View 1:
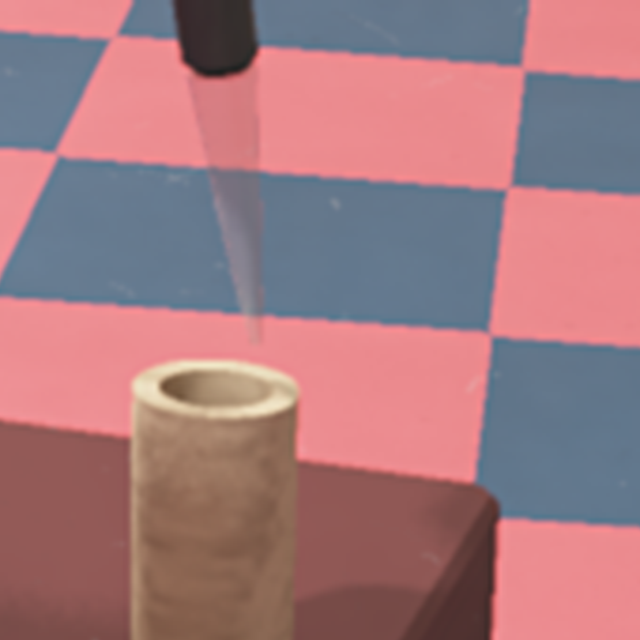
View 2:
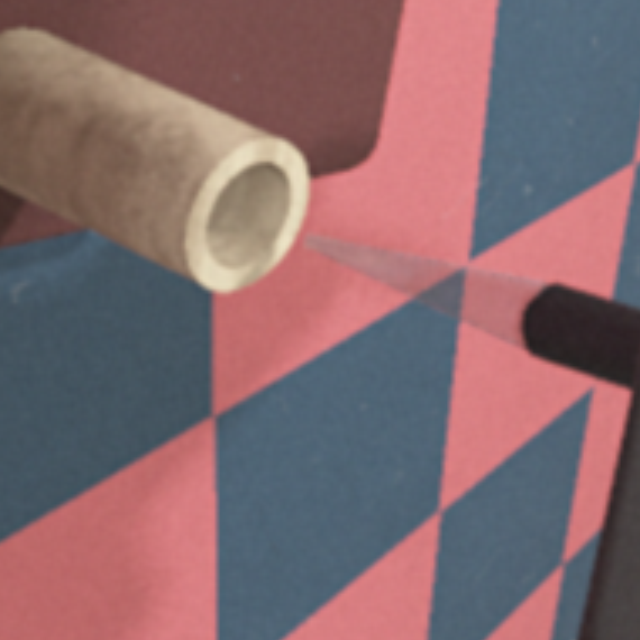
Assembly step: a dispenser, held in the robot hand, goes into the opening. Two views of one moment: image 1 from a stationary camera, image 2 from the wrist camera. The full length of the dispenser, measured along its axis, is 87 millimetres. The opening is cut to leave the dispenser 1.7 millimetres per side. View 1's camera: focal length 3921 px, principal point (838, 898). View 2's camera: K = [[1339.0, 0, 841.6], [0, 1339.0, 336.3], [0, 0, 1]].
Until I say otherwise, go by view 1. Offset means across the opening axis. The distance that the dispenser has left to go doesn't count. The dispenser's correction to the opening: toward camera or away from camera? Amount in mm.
Toward camera, 3.2 mm.

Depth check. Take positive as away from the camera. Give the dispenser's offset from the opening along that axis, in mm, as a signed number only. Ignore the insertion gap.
+3.2

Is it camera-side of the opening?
No.

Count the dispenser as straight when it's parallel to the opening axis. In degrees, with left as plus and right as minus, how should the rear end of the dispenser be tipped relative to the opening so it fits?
-8°

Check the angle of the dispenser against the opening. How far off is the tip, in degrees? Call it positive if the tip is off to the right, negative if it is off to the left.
+8°

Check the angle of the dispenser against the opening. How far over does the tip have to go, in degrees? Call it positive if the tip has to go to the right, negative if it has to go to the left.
-8°

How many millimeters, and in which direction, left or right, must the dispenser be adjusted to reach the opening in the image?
2.8 mm, left

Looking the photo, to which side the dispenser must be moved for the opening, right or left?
Left
